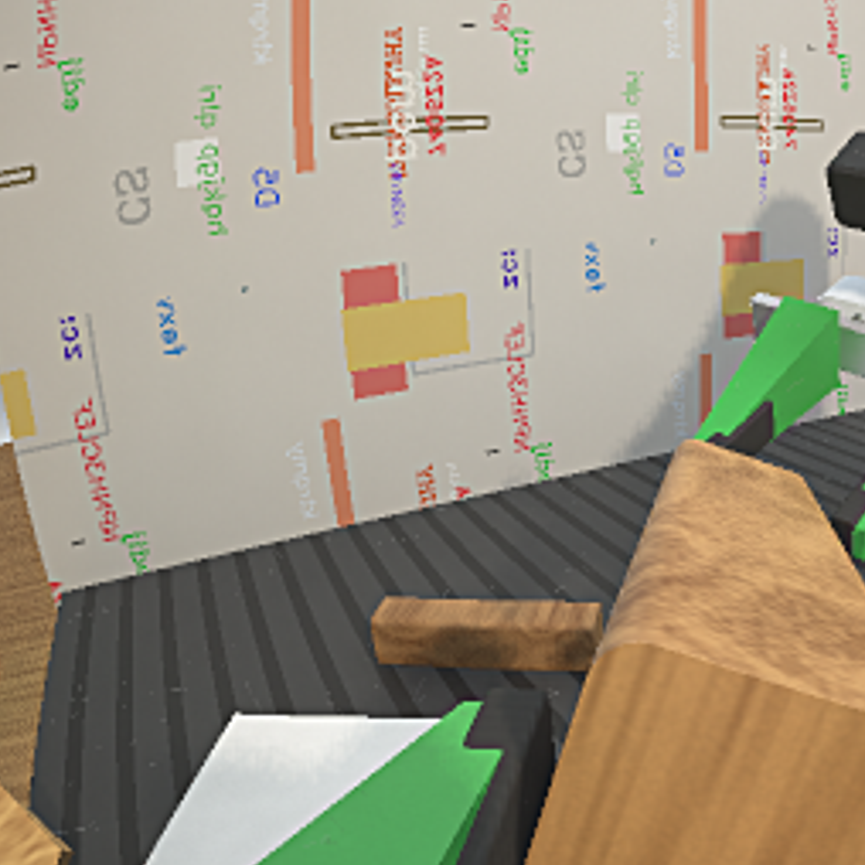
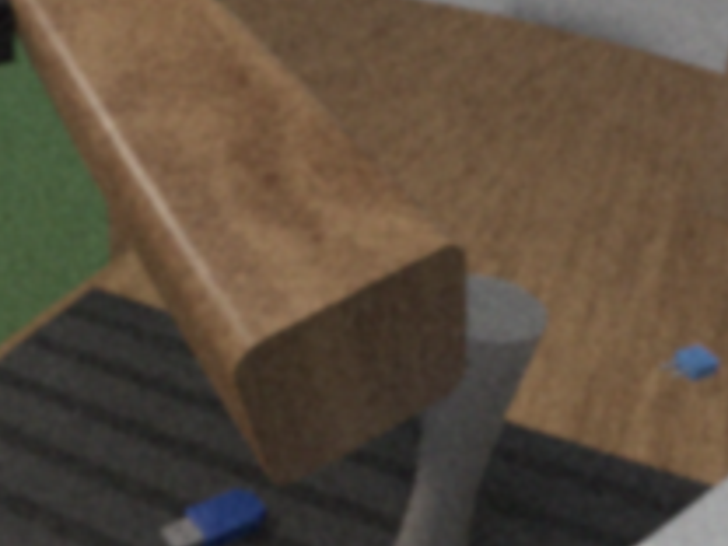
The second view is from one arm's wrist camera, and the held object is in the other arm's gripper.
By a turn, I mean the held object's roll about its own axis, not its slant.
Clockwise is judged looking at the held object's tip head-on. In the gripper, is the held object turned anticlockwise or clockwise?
Anticlockwise
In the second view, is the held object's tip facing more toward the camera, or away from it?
Toward
